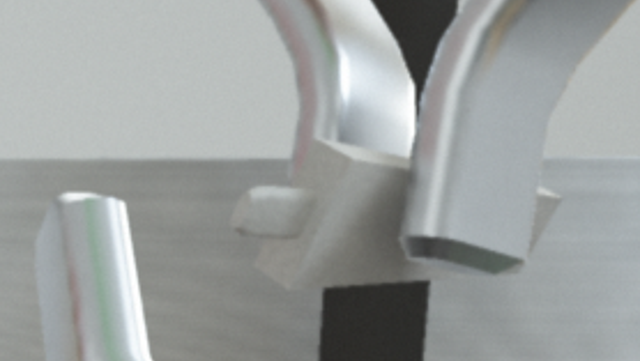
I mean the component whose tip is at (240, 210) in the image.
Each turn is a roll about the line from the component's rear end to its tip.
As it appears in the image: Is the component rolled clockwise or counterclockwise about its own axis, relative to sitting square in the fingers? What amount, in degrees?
27° clockwise
